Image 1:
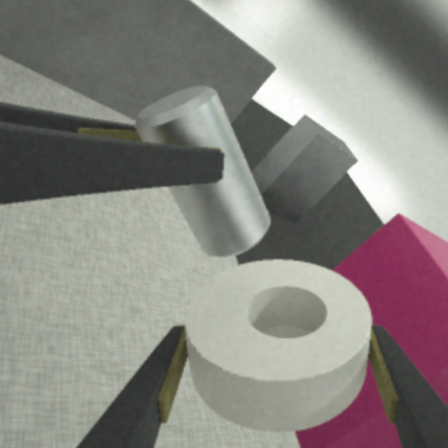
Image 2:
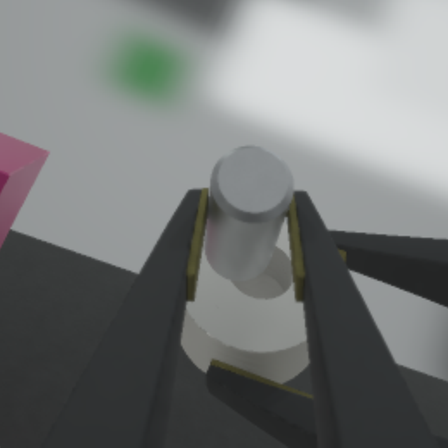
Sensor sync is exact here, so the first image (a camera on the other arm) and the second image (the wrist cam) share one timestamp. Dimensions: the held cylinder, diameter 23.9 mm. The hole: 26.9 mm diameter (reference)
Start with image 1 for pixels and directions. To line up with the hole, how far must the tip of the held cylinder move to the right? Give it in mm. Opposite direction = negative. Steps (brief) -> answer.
Tip at [237, 236], hole at [286, 310]
Gap along the axis ≈ 24.1 mm
Pushed straight in, it lands at [240, 297]
Its miss has a component of 45.8 px to the left
Scale that way ≈ 2.96 px/mm
Offset = 45.8 / 2.96 = 15.5 mm
Final answer: 15.5
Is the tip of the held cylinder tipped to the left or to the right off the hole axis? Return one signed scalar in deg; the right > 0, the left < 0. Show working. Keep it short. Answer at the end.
Tip at [237, 236]
30 mm back along its center line: [198, 155]
If it were straight, that would be at [233, 146]
The difference has a component of 34.8 px to the left
At about 3.46 px/mm, that's 34.8 / 3.46 = 10.1 mm
Its tail end leans asin(10.1 / 30) = 20° that way, so its tip points to the right
Final answer: 20
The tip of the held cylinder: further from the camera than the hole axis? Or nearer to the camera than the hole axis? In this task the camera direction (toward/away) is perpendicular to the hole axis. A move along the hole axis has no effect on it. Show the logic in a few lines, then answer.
Image 1: tip at [237, 236], hole at [286, 310]
Image 2: tip at [238, 246], hole at [260, 268]
Let g be the gap along the axis, d the offset away from image 1's camera, and s the offset to the right in image 1
s ≈ -15.5 mm
In image 1 it looks 22.7 mm out along the axis: 0.78 g + 0.62 d + 0.04 s = 22.7
In image 2 it looks -9.1 mm across the axis (right is positive): -0.99 d + 0.12 s = -9.1
Solving: g = 24.1 mm, d = 7.3 mm
Final answer: further
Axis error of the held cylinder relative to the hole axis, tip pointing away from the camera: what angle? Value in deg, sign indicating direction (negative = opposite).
5
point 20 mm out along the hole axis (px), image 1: [287, 258]
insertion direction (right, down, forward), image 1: [0.00, 0.92, 0.40]
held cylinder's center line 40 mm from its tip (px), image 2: [250, 190]
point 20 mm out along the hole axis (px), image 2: [268, 230]
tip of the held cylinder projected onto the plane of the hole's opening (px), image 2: [230, 294]
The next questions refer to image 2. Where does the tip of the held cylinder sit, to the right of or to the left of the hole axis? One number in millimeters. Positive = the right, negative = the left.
-9.6
